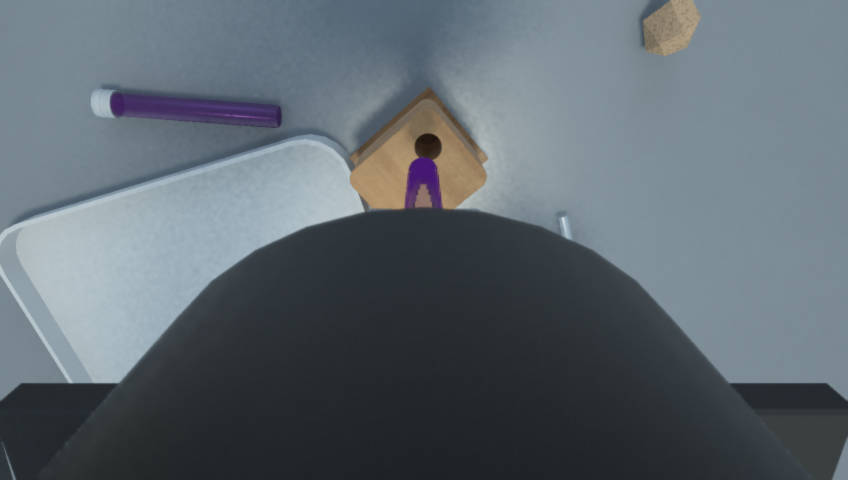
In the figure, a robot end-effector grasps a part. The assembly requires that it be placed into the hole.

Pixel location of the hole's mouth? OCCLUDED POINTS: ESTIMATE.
(428,147)
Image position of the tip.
(423,171)
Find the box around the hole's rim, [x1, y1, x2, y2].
[414, 133, 442, 160]
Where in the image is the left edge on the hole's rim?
(414,147)
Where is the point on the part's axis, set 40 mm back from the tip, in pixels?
(423,200)
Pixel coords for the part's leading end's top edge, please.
(423,158)
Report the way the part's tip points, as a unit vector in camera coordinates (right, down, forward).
[0.00, -0.35, 0.94]
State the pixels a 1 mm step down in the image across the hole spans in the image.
2.2
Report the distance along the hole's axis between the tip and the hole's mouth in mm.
Hard to tell from nearly end-on: probably 25 to 50 mm. A side view would settle it.
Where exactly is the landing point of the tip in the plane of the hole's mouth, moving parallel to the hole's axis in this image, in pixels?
(423,153)
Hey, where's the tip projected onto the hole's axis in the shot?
(429,164)
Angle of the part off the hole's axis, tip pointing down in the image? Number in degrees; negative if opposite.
0
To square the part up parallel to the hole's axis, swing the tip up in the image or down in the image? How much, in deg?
0°
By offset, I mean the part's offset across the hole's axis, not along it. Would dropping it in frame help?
No
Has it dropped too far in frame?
Yes
